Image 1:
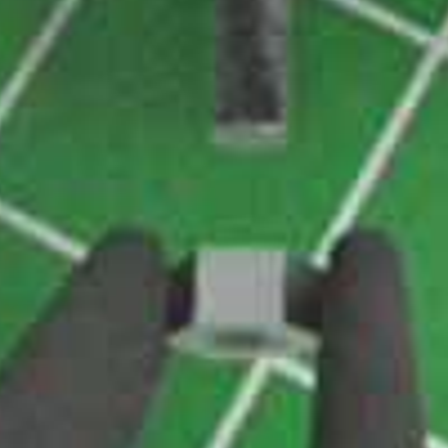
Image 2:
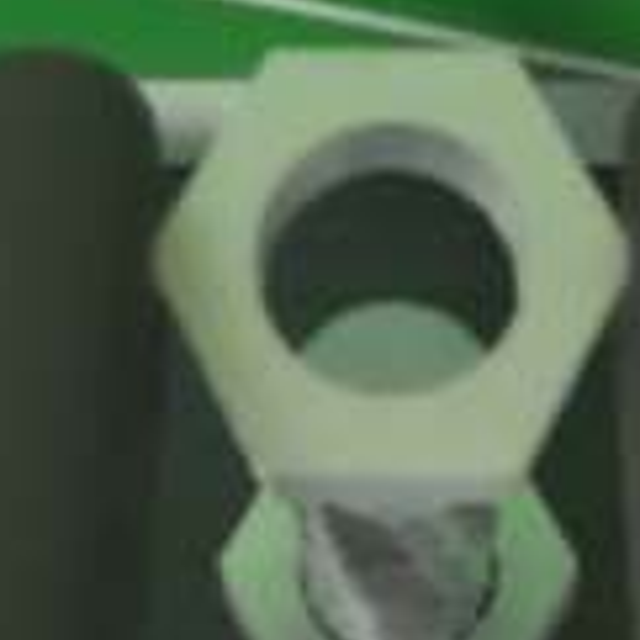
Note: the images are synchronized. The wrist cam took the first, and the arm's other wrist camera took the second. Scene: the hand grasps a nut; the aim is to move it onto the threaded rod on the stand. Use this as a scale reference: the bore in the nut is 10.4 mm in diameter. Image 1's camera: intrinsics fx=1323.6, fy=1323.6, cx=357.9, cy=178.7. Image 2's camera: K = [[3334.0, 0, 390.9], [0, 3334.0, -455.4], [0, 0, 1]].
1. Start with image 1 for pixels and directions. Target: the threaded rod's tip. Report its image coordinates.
[248, 139]
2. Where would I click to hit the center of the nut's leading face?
[247, 269]
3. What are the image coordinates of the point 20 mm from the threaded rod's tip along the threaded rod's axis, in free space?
[246, 308]
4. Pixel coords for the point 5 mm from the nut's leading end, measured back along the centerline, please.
[245, 311]
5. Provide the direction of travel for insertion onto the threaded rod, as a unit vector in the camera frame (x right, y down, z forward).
[-0.01, -0.97, 0.24]
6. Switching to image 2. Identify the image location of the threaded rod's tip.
[394, 406]
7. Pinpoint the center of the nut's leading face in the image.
[391, 297]
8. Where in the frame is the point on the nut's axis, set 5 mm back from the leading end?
[391, 274]
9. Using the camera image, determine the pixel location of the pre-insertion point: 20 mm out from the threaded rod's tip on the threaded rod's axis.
[390, 262]
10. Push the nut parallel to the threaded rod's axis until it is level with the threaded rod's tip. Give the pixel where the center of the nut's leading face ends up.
[394, 405]
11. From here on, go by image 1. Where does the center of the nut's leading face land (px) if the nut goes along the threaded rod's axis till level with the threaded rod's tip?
[248, 139]
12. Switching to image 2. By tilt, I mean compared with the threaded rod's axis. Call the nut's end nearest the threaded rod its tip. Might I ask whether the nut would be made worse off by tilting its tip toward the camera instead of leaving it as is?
No
